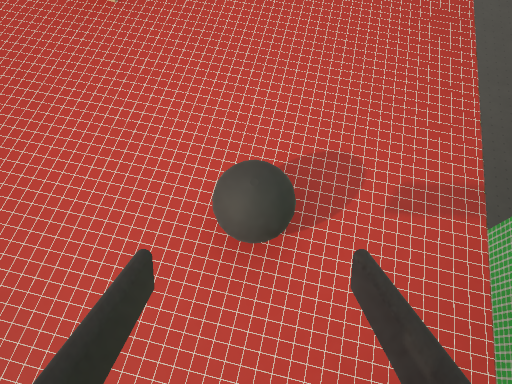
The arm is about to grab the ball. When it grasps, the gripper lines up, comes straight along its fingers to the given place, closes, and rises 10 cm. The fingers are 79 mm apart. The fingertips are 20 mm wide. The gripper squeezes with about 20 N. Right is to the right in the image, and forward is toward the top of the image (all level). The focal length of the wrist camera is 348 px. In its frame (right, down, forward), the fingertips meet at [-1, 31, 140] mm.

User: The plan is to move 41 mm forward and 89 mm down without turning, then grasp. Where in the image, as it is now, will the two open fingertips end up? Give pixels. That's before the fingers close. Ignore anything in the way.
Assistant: [195, 240] and [311, 240]

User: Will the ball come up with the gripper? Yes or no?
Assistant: No

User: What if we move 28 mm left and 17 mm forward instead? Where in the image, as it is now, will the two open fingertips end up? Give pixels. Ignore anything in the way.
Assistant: [92, 229] and [279, 229]

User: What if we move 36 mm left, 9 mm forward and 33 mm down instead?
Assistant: [102, 267] and [260, 267]
